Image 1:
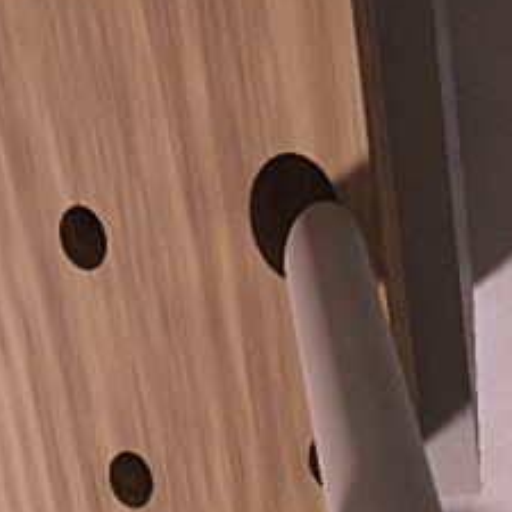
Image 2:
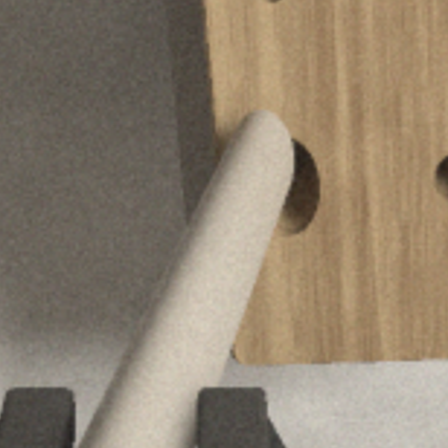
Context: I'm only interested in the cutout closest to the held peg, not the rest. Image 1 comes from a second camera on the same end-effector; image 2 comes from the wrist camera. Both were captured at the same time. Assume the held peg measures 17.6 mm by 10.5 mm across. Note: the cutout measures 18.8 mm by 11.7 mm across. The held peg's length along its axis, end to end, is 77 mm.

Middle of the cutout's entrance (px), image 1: (295, 219)
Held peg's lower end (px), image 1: (325, 262)
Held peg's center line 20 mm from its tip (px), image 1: (345, 346)
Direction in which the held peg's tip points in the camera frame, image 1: [-0.25, -0.34, 0.91]
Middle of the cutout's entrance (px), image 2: (283, 187)
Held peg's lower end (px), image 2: (261, 159)
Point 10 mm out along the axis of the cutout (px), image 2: (284, 221)
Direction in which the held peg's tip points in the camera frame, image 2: [0.23, -0.29, 0.93]
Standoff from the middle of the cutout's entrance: 1 mm
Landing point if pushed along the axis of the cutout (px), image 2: (261, 155)
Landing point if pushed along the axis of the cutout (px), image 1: (326, 257)

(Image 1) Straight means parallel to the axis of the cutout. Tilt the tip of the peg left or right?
Right

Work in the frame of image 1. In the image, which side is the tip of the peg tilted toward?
Left

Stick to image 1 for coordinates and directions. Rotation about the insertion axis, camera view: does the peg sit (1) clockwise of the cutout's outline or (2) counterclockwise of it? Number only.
1

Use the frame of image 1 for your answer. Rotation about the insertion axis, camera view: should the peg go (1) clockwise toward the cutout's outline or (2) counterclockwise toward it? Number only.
2

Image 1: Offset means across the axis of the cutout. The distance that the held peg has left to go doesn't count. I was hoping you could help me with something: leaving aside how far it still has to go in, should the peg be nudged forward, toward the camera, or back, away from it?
forward

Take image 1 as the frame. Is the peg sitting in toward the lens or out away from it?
out

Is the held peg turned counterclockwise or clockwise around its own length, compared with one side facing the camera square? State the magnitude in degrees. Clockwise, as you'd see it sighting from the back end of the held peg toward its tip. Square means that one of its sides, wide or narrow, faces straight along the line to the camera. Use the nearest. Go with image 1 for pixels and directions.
9 degrees clockwise
